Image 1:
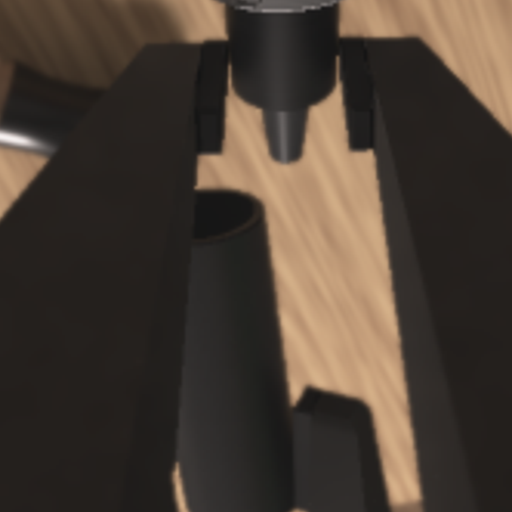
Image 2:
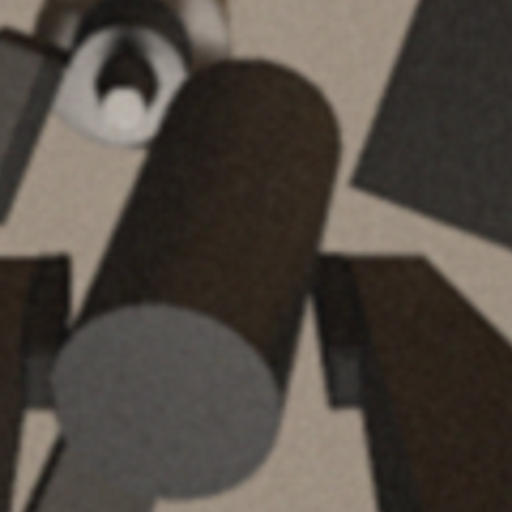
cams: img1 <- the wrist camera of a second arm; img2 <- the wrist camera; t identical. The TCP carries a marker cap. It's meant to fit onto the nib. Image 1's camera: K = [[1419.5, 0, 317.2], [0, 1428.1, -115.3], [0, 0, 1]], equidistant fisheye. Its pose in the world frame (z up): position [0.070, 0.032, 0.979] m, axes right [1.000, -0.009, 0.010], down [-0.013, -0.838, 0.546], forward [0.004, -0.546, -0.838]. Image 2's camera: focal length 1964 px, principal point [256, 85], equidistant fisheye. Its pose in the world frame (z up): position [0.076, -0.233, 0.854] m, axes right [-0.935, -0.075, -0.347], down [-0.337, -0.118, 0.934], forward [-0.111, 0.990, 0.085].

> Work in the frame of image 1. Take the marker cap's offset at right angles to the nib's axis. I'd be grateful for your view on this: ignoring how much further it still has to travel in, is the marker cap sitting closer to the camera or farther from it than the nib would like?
farther
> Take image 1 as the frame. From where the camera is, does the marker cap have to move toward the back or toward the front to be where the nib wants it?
front
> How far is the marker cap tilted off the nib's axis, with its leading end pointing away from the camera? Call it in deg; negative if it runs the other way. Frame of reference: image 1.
14
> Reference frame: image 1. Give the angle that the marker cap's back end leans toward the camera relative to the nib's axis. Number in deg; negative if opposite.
14
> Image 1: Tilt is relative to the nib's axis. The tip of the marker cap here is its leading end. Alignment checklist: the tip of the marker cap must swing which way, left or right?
right
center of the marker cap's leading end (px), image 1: [199, 214]
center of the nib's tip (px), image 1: [286, 153]
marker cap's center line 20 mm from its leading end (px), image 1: [223, 369]
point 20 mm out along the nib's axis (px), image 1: [290, 297]
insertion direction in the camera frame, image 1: [-0.01, -0.90, -0.44]
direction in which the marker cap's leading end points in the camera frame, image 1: [-0.11, -0.97, -0.22]
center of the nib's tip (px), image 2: [123, 109]
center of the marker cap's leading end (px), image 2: [251, 139]
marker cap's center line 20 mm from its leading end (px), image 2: [211, 262]
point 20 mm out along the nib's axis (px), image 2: [115, 173]
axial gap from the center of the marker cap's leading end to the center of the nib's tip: 11.2 mm
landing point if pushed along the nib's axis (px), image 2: [247, 105]
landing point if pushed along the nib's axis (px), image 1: [193, 131]
